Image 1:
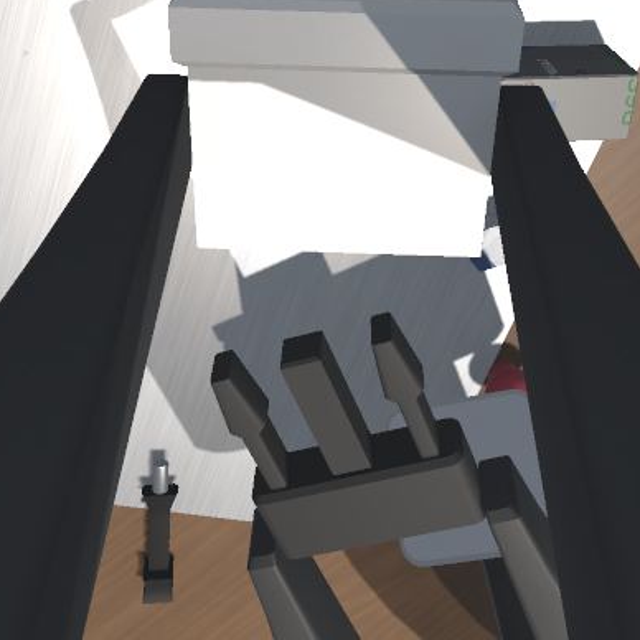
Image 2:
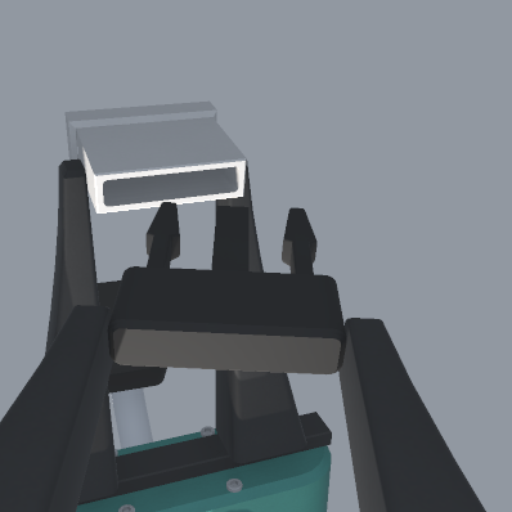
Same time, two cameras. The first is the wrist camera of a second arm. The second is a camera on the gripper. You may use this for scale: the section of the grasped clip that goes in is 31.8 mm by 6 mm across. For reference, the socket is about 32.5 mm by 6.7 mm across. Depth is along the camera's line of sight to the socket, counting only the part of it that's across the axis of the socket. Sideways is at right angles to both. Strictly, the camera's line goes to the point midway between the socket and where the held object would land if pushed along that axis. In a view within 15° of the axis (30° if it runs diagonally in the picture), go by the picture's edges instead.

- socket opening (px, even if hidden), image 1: (339, 230)
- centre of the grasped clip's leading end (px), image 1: (300, 347)
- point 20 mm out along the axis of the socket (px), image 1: (335, 344)
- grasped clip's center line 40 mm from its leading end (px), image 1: (382, 514)
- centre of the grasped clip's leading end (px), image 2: (232, 218)
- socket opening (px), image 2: (173, 186)
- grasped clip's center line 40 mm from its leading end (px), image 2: (226, 345)
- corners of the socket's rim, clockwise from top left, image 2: (102, 180), (239, 166), (238, 191), (103, 207)
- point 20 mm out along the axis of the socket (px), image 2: (198, 229)
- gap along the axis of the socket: 26 mm
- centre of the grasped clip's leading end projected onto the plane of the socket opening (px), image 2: (195, 163)
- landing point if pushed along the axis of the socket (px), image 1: (301, 205)

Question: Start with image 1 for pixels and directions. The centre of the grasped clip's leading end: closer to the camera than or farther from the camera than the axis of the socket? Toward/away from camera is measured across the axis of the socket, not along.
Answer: farther

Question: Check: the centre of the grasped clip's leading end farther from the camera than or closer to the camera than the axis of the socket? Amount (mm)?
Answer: farther, 5 mm

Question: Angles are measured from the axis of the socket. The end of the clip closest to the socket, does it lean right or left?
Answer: It leans left.

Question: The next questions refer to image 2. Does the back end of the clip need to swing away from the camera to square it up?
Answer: Yes

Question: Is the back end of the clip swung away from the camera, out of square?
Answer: No

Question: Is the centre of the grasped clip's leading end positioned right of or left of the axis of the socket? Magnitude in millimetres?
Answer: right, 7 mm

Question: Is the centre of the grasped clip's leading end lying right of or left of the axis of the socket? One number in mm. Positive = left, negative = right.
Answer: -7
